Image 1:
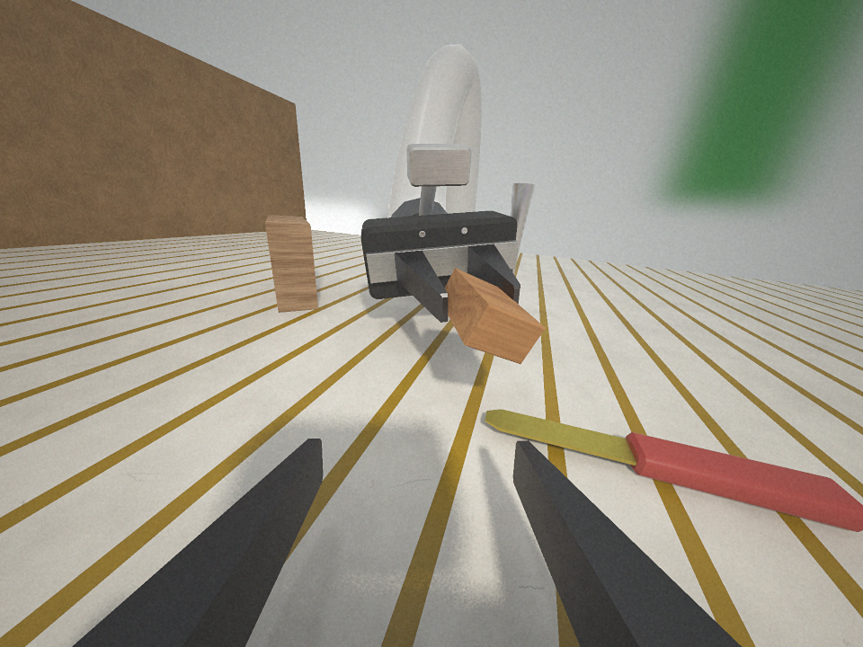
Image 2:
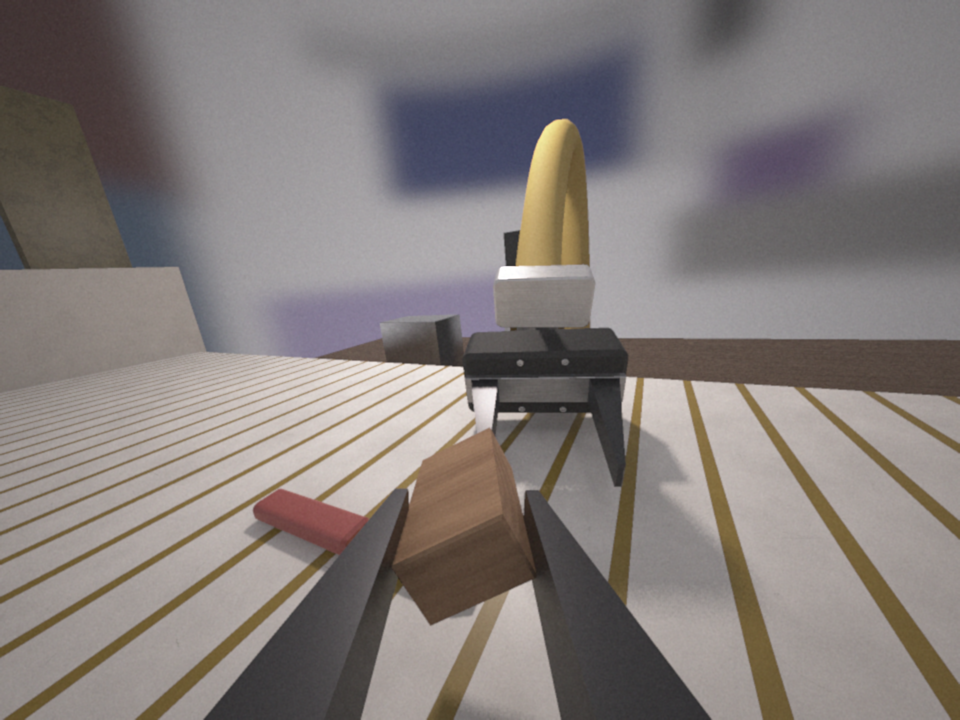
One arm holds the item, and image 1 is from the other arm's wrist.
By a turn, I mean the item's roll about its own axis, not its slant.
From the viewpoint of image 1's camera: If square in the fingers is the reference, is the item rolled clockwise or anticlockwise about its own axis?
Clockwise
